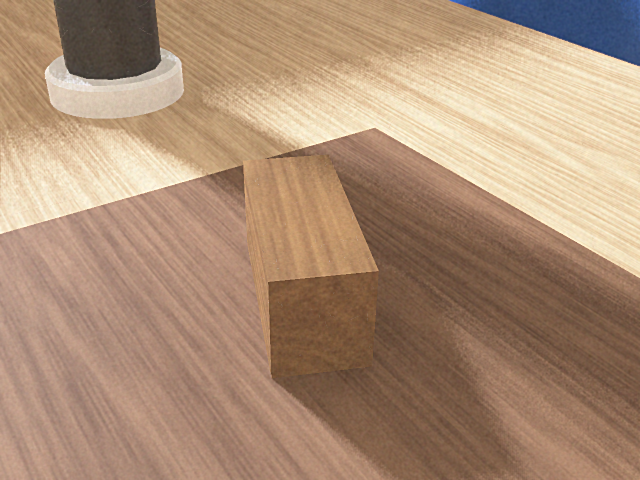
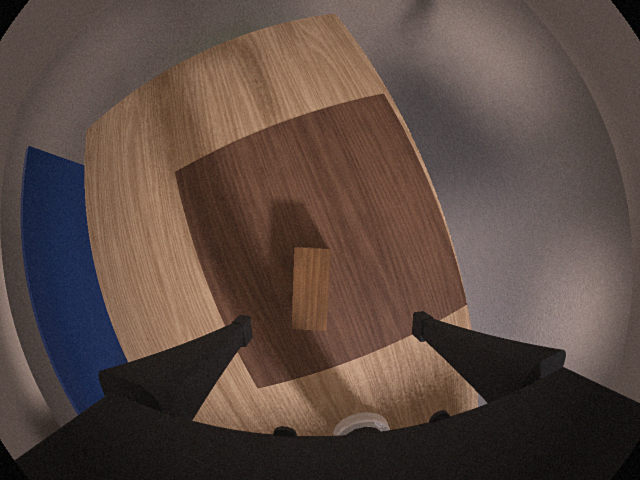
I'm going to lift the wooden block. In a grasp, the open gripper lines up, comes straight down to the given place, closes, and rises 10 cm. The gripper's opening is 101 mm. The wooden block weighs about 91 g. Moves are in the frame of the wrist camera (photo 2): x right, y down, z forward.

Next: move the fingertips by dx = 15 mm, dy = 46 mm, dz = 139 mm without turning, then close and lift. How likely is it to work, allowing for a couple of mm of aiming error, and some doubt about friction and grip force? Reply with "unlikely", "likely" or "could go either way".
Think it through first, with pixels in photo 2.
Open fingertips: [297, 322] and [379, 320]
Their height above the table: 16 mm
Way in: a finger hits the wooden block at [295, 329].
Answer: unlikely

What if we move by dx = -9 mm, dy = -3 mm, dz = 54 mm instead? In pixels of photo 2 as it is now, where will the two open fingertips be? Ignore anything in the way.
[258, 300] and [378, 299]

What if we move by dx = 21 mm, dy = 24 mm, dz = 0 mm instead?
[286, 362] and [435, 352]

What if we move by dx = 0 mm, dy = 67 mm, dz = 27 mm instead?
[268, 388] and [391, 384]

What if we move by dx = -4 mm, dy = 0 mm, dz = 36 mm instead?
[260, 310] and [391, 308]

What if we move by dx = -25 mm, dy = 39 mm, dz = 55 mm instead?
[245, 343] and [358, 345]

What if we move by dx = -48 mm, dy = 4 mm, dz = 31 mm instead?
[206, 312] and [334, 317]

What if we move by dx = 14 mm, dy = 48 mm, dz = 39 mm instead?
[286, 363] and [405, 357]

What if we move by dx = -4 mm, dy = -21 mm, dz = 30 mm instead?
[255, 284] and [393, 283]
